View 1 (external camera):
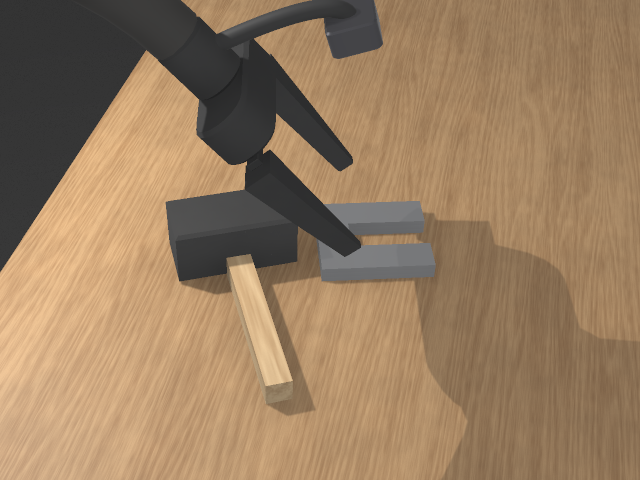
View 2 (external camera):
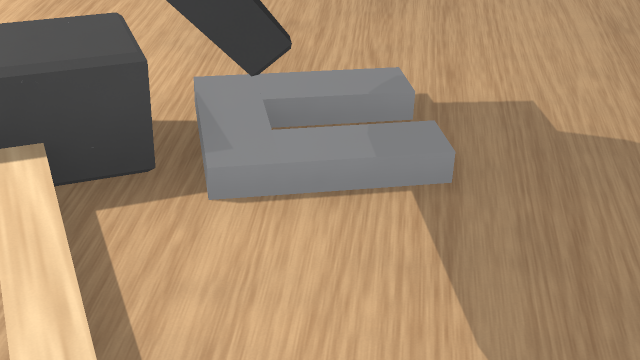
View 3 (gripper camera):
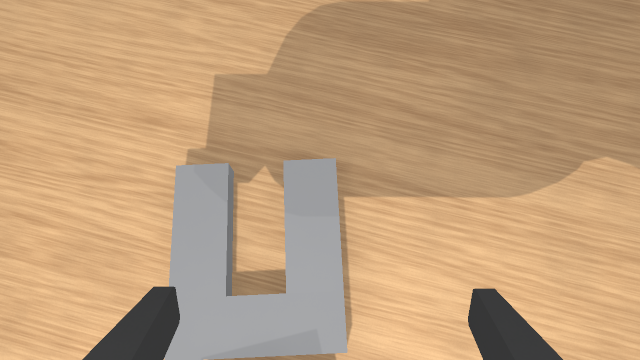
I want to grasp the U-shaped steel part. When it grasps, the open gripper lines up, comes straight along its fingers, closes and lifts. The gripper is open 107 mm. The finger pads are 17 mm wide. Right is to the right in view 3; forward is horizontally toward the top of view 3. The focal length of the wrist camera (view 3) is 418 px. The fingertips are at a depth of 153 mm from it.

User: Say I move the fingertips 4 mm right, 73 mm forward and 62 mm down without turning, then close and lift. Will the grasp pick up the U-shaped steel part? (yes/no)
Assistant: no

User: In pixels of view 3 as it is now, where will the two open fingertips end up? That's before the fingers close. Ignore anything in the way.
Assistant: (234, 168) and (426, 169)

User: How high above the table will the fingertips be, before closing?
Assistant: 17 mm

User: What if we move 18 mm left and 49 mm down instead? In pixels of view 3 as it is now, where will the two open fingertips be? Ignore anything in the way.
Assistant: (174, 303) and (397, 305)

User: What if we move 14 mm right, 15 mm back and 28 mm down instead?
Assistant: (228, 341) and (484, 343)

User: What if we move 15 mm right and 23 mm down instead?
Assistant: (232, 302) and (488, 304)
